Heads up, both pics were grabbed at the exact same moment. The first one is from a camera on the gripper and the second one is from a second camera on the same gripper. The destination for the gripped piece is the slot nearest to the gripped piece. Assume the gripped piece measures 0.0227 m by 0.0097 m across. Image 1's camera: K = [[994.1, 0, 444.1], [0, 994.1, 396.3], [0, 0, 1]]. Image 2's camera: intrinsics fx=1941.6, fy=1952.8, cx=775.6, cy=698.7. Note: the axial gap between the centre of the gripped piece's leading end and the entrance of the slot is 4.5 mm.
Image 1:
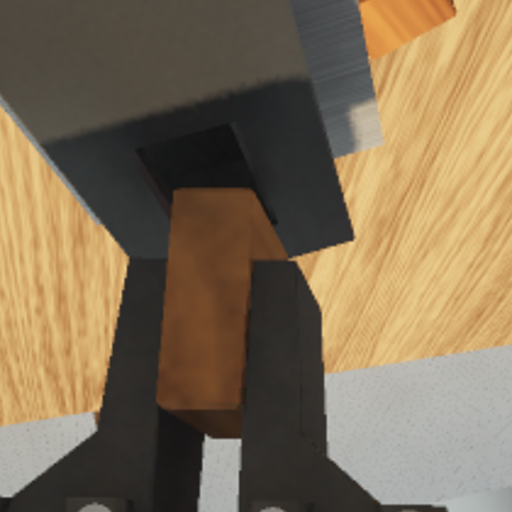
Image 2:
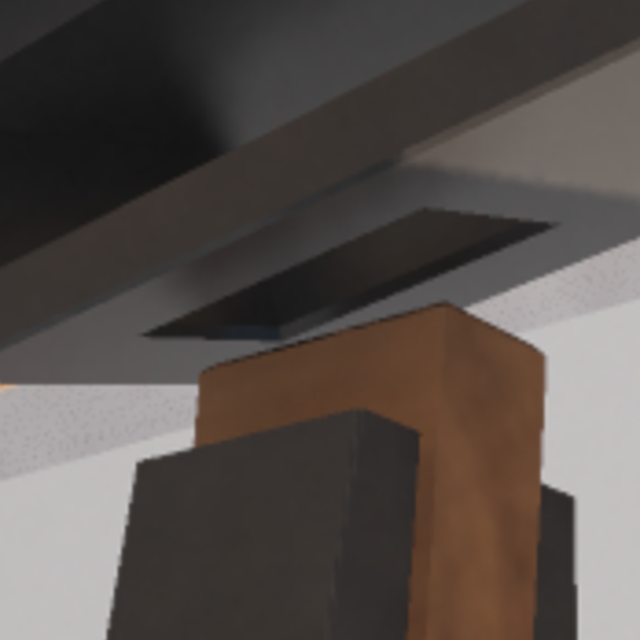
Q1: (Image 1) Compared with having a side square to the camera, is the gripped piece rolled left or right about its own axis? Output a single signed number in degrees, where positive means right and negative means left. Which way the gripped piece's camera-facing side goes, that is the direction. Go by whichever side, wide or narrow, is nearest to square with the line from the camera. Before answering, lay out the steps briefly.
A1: Across its leading end, its midline runs from [205, 220] to [267, 221]
Square to the camera, that would run from [203, 217] to [267, 224]
So it's rolled about 15° left
Answer: -15
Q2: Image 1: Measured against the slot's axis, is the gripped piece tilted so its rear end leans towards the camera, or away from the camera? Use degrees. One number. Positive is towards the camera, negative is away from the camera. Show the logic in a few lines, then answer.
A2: If it were straight, the gripped piece would be seen about 60° from end-on
It's seen about 69° from end-on
Its rear end leans 69 - 60 = 9° away from the camera, so its leading end points towards the camera
Answer: -9
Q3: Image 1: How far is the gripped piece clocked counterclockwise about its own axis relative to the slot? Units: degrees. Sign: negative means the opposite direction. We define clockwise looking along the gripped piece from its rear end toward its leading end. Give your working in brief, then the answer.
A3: Across its leading end, its midline runs from [205, 220] to [267, 221]
Matched to the slot, that would run from [204, 220] to [267, 221]
So it's rolled about 0°
Answer: 0
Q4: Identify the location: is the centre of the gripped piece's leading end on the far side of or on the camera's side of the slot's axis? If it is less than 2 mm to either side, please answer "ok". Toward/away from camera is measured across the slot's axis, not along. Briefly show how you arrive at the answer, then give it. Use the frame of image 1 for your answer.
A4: Image 1: leading end at [236, 220], slot at [210, 191]
Image 2: leading end at [371, 354], slot at [346, 281]
Let g be the gap along the axis, d the offset away from image 1's camera, and s the offset to the right in image 1
s ≈ 2.3 mm
In image 1 it looks 4.3 mm out along the axis: 0.85 g + 0.53 d - 0.01 s = 4.3
In image 2 it looks 0.5 mm across the axis (right is positive): -0.82 d + 0.57 s = 0.5
Solving: g = 4.5 mm, d = 1.0 mm
Answer: ok
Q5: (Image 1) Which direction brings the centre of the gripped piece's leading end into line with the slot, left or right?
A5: Left
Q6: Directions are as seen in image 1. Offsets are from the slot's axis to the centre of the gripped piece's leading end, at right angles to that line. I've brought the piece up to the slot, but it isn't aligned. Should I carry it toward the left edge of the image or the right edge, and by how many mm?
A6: The left edge, 2.3 mm
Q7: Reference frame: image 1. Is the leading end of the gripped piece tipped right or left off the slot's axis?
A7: Right
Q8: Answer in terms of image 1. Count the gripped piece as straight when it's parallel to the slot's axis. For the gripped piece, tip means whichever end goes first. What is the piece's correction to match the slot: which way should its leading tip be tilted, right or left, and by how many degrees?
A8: Left, 17 degrees
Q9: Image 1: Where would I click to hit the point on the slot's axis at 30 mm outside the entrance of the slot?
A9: [262, 399]
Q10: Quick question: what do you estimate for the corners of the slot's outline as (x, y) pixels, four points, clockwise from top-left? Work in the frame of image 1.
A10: [134, 153], [230, 127], [272, 223], [192, 245]
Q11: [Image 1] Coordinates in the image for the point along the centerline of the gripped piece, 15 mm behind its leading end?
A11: [228, 331]
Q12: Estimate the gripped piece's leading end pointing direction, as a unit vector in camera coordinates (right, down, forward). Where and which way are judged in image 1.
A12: [0.02, -0.98, 0.20]
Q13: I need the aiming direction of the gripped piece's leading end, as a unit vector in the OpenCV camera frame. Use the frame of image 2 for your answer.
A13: [0.02, -0.98, 0.20]
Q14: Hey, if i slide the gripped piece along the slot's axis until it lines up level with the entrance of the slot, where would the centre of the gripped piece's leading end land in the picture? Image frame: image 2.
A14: [355, 288]
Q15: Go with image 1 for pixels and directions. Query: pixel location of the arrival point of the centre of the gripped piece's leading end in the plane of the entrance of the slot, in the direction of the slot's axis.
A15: [228, 191]
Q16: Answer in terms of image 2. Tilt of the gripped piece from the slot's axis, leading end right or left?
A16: Right
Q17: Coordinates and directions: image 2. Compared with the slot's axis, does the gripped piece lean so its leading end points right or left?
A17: Right
